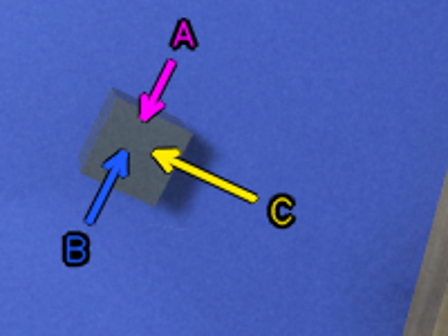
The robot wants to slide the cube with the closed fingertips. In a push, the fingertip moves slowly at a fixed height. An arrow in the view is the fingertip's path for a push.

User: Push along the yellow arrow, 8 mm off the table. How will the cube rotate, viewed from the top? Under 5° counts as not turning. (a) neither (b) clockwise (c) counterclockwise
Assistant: a
